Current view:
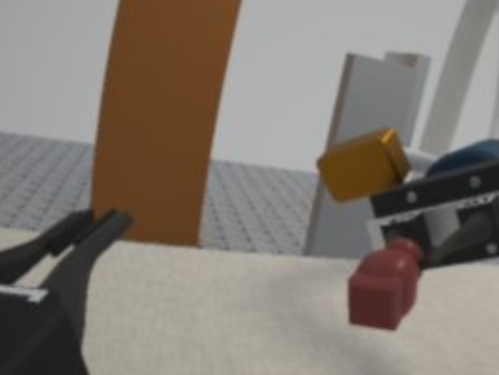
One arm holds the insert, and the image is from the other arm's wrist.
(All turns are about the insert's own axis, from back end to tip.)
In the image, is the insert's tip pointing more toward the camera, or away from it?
toward

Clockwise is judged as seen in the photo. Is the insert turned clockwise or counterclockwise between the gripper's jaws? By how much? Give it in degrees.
18 degrees clockwise

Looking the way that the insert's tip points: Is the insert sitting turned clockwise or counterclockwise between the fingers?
counterclockwise
